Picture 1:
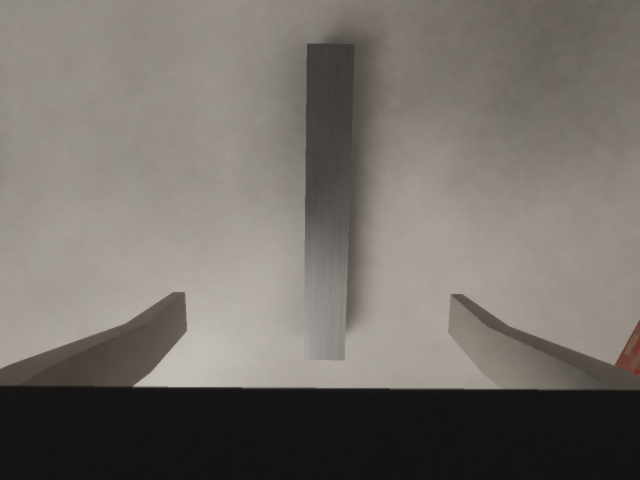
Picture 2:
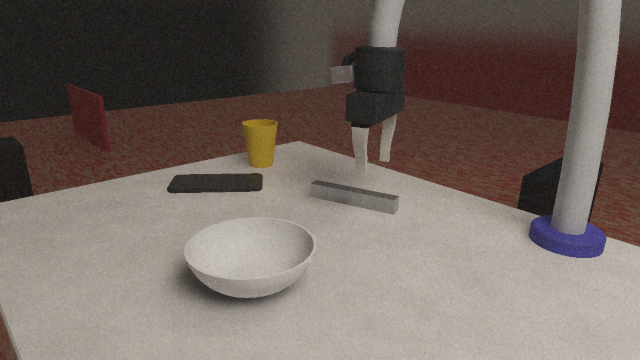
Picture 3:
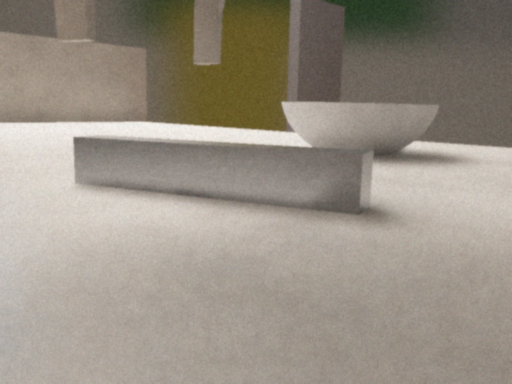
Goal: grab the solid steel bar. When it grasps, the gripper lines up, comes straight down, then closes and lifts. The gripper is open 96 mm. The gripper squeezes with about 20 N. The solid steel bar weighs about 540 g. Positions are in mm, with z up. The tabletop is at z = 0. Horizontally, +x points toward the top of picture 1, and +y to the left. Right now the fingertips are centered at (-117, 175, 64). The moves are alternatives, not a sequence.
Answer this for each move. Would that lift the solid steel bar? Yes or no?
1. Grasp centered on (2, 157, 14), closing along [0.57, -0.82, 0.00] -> No
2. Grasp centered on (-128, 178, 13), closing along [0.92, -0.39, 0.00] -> No
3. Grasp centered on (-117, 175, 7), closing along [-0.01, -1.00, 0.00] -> Yes
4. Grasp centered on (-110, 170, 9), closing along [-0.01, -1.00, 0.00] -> Yes
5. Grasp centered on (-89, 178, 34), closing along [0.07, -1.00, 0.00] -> No
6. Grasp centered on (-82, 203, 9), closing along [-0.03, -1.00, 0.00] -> Yes
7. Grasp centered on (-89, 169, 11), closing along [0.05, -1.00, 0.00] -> Yes
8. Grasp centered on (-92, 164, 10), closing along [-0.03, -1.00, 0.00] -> Yes
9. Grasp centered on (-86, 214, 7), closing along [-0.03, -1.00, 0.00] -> No
